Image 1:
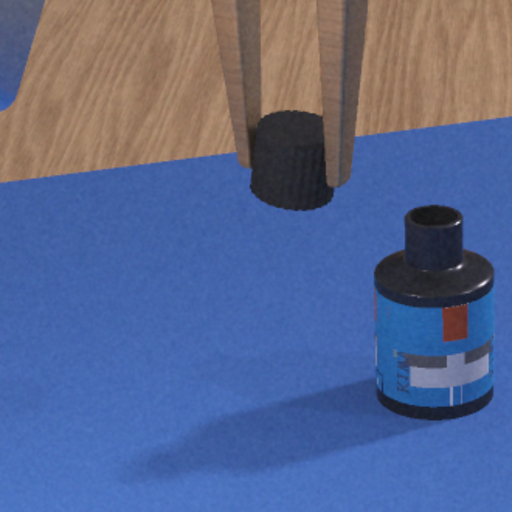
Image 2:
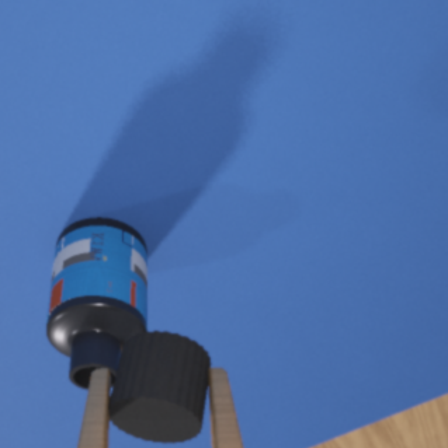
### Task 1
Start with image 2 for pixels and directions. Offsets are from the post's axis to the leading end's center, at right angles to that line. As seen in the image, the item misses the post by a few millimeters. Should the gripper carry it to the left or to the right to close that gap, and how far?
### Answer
To the left, 18.6 mm

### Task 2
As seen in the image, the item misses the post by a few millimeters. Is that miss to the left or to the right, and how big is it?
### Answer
To the right, 18.6 mm

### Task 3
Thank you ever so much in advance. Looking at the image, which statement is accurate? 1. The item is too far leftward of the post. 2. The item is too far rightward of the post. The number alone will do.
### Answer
2

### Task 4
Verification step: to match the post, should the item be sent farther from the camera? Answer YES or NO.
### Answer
YES

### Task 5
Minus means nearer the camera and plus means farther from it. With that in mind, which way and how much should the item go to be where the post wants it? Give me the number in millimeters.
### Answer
+35.1 mm

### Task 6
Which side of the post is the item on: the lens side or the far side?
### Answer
the lens side

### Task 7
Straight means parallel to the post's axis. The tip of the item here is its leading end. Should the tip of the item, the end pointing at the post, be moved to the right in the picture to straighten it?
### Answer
No
